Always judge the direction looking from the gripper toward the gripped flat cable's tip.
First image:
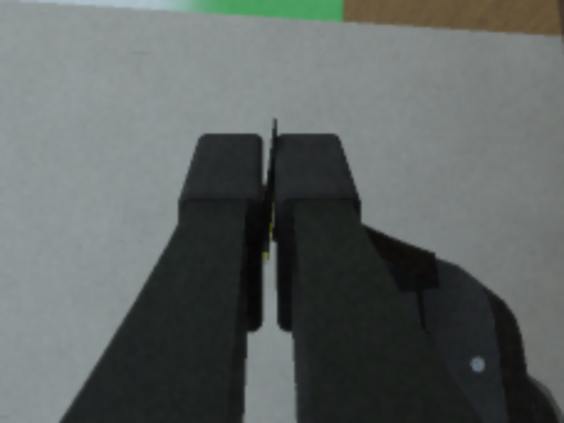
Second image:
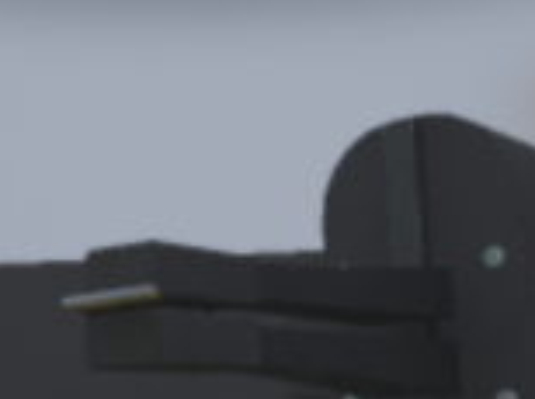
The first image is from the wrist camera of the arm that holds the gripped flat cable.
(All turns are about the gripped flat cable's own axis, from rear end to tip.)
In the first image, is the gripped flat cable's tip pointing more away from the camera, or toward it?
away
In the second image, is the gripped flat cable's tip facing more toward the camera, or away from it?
toward
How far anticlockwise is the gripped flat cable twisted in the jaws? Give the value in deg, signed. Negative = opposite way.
-7
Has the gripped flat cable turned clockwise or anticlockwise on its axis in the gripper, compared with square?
clockwise
